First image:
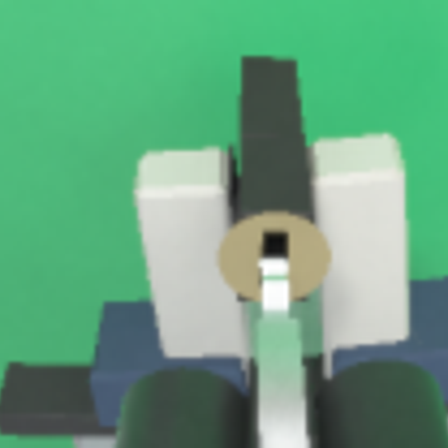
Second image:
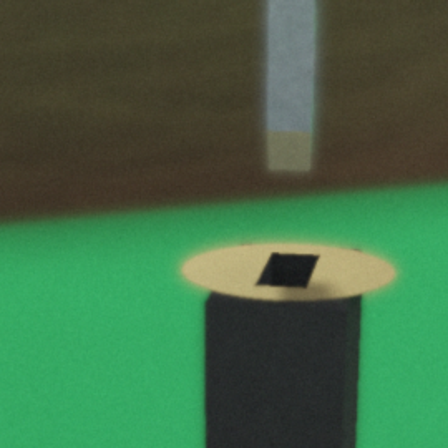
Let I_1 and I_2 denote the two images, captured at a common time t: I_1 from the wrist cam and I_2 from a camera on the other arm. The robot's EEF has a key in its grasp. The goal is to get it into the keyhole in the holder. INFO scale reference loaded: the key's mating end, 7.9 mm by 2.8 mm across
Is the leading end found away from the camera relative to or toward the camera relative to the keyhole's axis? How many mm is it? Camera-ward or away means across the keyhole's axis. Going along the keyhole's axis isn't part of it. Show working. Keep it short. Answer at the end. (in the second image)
The second image: leading end at (290, 167), keyhole at (288, 270)
The first image: leading end at (273, 269), keyhole at (274, 259)
Let g be the gap along the axis, d the offset away from the second image's camera, and s the offset to the right in the second image
s ≈ 0.0 mm
In the second image it looks 6.5 mm out along the axis: 0.97 g + 0.26 d = 6.5
In the first image it looks 1.2 mm out along the axis: 0.54 g - 0.84 d - 0.03 s = 1.2
Solving: g = 6.0 mm, d = 2.5 mm
Final answer: away, 2.5 mm
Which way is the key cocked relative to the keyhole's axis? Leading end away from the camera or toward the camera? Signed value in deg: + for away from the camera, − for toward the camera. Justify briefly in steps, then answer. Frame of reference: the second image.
If it were straight, the key would be seen about 79° from end-on
It's seen about 78° from end-on
Its rear end leans 79 - 78 = 1° toward the camera, so its leading end points away from the camera
Final answer: 1
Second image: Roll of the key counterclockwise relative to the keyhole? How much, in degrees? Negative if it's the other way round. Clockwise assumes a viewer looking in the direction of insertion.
5
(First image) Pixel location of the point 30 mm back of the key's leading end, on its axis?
(282, 433)
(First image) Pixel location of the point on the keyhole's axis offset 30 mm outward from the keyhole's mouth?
(281, 410)
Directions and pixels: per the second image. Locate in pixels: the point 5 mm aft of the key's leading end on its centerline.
(291, 86)
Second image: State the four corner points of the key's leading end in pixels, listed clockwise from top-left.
(269, 163), (311, 164), (310, 171), (267, 170)
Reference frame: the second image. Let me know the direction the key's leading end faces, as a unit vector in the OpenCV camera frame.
[-0.02, 0.89, 0.46]
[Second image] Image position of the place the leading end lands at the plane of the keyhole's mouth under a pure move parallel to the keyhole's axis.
(288, 260)
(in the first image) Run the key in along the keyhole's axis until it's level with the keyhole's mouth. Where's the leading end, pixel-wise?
(272, 243)
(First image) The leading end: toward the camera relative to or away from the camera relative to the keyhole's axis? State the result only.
toward
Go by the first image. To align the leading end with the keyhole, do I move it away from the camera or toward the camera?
away
